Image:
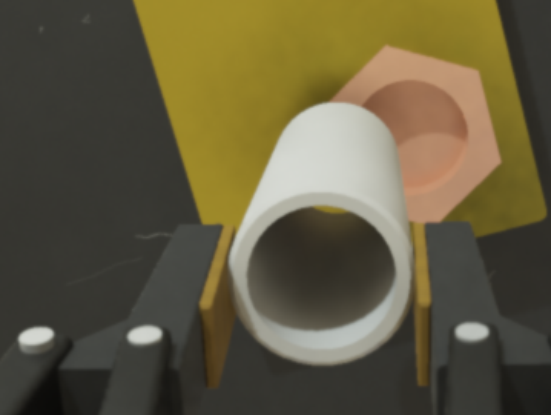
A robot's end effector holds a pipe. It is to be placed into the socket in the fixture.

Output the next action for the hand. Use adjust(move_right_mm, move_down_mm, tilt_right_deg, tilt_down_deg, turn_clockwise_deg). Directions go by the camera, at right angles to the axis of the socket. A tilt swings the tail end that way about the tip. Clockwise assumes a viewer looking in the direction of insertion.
adjust(19.0, -2.6, -1, -1, 0)

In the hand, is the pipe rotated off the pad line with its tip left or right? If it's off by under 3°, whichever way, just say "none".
none
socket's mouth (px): [410, 138]
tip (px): [337, 164]
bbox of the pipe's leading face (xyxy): [274, 103, 399, 224]
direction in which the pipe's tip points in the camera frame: [-0.02, -0.21, 0.98]
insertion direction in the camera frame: [-0.01, -0.20, 0.98]
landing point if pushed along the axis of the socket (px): [340, 147]
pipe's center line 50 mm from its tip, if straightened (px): [327, 208]
